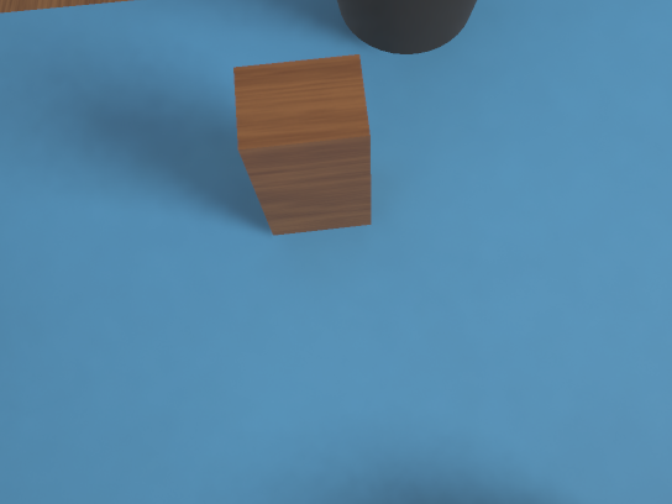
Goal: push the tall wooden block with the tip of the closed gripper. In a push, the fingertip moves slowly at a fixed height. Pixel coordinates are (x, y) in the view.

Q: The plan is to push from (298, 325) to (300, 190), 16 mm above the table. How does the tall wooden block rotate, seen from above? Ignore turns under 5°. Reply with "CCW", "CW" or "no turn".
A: CW
